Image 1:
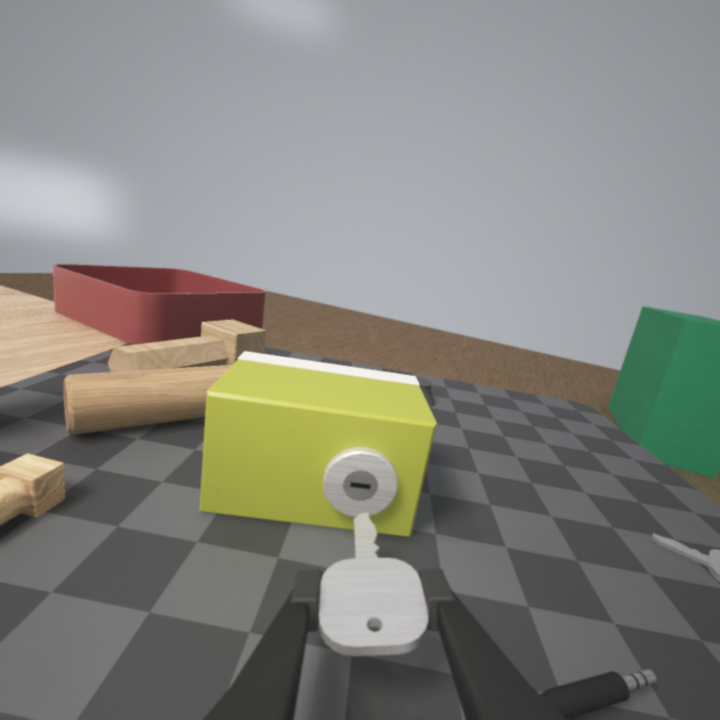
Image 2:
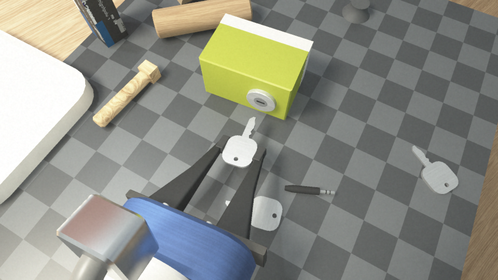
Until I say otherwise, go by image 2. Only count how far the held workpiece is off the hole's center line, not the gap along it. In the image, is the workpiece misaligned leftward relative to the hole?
No

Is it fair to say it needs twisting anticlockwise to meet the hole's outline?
No
